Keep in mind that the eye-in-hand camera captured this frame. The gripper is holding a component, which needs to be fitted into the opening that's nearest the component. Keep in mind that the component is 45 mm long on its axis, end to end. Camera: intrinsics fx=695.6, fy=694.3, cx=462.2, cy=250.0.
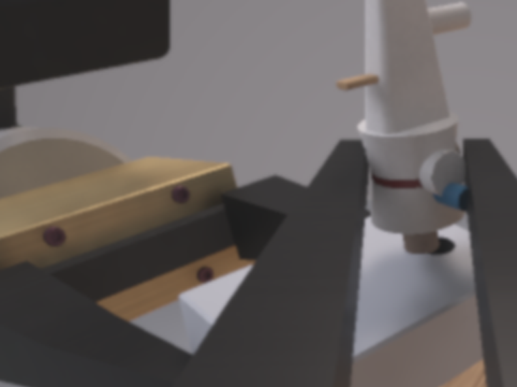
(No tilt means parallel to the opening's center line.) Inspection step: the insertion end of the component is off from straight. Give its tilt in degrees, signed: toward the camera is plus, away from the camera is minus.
5°

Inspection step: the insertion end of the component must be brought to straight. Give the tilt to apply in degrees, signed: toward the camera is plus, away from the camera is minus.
-5°

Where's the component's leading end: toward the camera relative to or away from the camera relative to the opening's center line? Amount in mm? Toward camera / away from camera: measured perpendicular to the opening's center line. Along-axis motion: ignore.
5.1 mm toward

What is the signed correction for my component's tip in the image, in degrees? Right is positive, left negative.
-5°

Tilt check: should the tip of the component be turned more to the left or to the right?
left
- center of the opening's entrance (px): (436, 245)
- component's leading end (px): (421, 247)
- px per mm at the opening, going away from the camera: 2.7
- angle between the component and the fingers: 100°
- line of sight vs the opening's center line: 60°
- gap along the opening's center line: 2.6 mm
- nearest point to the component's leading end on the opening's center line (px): (436, 233)
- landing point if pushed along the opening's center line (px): (421, 259)
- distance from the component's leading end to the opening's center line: 5.8 mm
